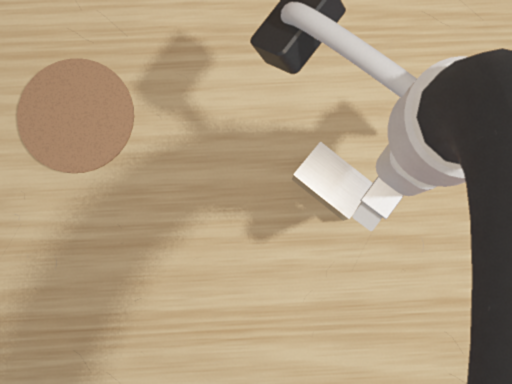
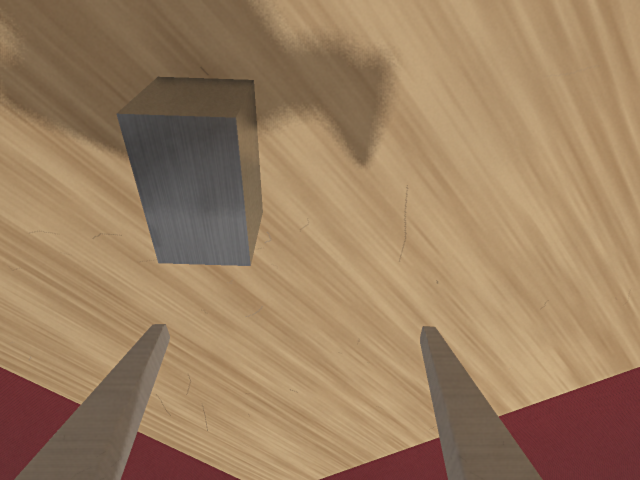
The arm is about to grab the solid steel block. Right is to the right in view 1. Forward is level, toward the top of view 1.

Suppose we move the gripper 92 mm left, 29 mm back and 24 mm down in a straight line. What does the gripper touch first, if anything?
Nothing
